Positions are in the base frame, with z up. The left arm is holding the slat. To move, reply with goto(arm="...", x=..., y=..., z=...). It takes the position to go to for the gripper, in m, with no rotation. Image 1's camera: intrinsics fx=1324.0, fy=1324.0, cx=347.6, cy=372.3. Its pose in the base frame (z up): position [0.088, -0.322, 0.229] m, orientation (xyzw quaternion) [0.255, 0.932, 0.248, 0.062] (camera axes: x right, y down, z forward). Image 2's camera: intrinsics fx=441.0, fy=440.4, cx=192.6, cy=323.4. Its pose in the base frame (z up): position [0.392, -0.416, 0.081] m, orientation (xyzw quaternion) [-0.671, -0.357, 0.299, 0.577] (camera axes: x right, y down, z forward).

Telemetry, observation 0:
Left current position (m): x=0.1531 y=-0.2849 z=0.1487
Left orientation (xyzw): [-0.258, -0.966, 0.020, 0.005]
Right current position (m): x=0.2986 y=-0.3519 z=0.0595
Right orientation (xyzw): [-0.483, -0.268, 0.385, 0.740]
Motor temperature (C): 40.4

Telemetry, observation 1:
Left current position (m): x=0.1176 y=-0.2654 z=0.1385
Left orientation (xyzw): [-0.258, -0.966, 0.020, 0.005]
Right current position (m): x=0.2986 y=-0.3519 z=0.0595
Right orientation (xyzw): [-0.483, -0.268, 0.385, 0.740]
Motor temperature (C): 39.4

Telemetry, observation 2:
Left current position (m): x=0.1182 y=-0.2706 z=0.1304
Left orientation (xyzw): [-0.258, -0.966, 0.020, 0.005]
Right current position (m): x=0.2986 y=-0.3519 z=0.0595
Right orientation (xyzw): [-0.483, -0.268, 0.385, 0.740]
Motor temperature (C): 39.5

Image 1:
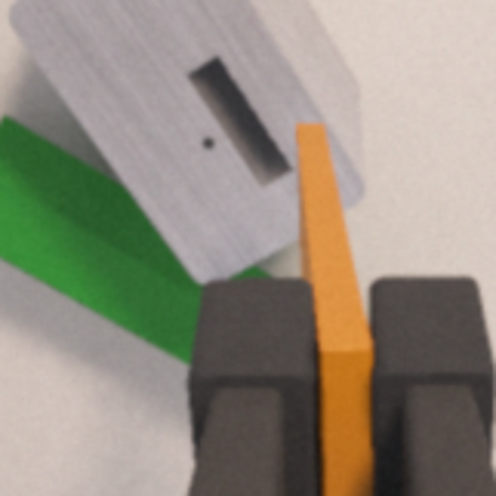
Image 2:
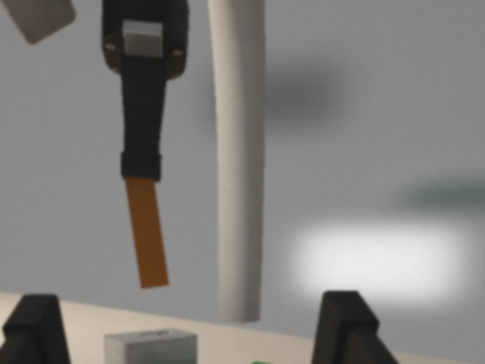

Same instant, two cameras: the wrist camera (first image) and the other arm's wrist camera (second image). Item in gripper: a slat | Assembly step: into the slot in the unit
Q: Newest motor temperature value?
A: 39.5 C
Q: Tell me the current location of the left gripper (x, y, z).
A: x=0.1182 y=-0.2706 z=0.1304
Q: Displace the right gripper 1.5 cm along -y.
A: goto(arm="right", x=0.2986, y=-0.3669, z=0.0595)
